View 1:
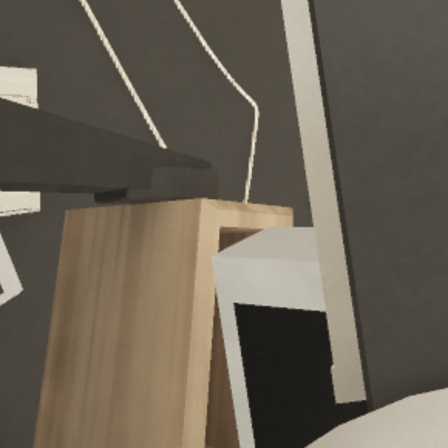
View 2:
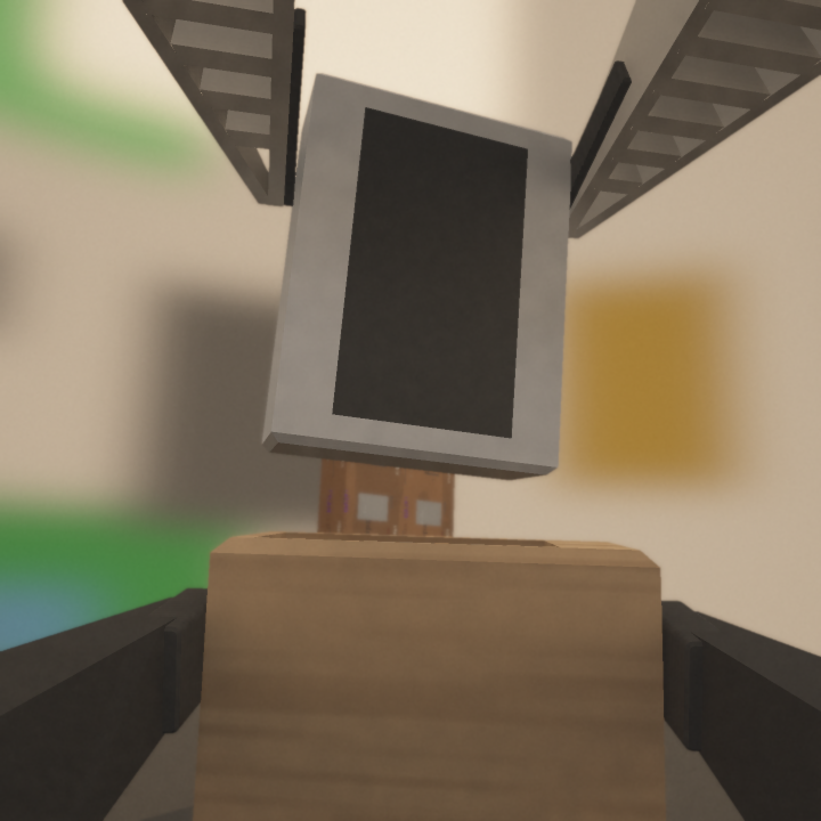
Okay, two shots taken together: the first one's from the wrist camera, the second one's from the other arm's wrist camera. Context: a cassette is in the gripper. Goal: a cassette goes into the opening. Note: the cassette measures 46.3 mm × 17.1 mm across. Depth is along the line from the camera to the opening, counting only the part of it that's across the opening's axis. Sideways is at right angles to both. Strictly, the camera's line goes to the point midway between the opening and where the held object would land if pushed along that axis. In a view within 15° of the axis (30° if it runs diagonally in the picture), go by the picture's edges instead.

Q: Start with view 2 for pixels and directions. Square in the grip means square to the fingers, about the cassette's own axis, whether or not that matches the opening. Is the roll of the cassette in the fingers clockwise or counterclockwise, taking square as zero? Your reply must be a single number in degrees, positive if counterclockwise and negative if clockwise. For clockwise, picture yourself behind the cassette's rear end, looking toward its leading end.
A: 5

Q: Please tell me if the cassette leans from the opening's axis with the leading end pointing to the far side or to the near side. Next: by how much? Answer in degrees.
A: 3° to the near side

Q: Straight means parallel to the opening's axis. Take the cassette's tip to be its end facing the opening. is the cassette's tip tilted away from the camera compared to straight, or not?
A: no

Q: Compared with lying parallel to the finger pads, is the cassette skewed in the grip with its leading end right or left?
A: left

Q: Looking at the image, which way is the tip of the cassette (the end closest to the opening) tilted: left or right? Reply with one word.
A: left

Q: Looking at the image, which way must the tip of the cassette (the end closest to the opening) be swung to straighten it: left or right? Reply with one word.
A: right

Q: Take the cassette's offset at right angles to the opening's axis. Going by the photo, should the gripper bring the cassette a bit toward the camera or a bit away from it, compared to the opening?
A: A bit away from the camera, 11 mm.

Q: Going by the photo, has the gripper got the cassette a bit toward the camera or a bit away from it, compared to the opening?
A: A bit toward the camera, 11 mm.

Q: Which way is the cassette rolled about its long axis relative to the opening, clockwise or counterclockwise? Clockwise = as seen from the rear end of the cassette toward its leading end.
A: counterclockwise
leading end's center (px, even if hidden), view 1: [254, 353]
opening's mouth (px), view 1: [247, 343]
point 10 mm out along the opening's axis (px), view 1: [281, 346]
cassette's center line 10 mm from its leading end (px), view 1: [294, 359]
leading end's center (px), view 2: [406, 463]
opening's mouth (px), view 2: [408, 539]
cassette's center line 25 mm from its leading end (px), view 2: [419, 319]
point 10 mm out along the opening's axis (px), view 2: [410, 482]
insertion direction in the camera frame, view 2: [-0.03, 0.99, -0.13]
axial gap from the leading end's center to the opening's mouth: 13 mm
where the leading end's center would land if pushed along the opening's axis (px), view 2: [404, 542]
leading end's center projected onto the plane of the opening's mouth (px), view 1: [208, 350]
